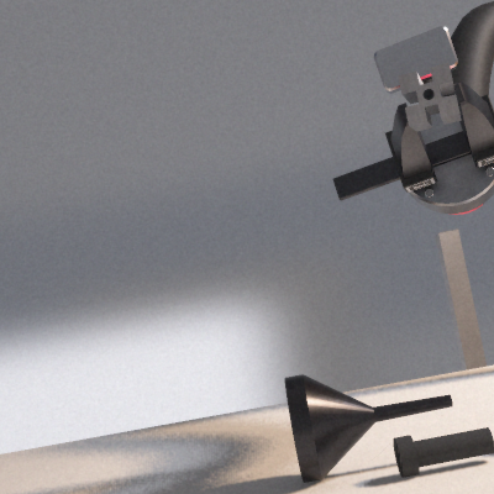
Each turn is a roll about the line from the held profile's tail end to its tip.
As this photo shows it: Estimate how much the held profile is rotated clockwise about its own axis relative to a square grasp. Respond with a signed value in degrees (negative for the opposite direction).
7

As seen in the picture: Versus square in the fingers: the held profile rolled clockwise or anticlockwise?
clockwise

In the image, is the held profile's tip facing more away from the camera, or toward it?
toward

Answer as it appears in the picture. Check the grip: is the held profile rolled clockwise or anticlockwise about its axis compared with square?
clockwise

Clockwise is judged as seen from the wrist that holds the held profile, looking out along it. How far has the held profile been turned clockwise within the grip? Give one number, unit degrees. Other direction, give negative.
-7
